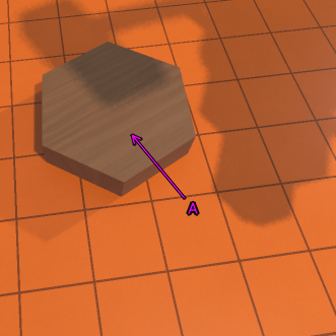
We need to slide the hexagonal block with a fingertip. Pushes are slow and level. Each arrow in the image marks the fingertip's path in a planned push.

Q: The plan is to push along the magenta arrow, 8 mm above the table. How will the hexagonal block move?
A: It slides along with almost no turn.
